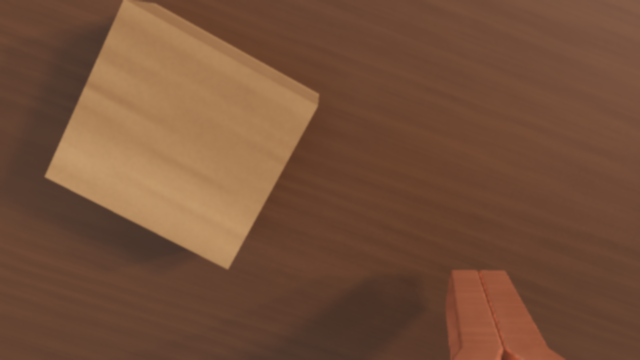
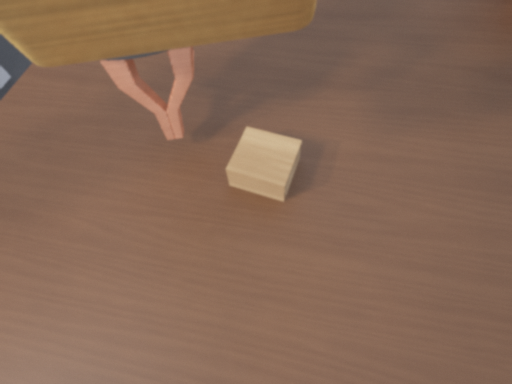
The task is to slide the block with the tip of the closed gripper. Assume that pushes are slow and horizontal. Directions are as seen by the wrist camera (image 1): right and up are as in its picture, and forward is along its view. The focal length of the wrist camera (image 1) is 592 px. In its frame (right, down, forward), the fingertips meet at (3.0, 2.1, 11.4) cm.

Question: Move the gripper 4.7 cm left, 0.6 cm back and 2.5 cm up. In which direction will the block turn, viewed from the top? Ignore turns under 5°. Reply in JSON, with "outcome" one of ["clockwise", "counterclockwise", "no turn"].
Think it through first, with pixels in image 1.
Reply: The push goes from (474, 289) to (224, 157).
In image 1, it goes mostly left.
The center of mass is at (190, 132). Projected to the push's height, it's at (184, 137).
The push's line passes through the center of mass.
Pushing left, through the center of mass, slides it with almost no turn.
Answer: {"outcome": "no turn"}
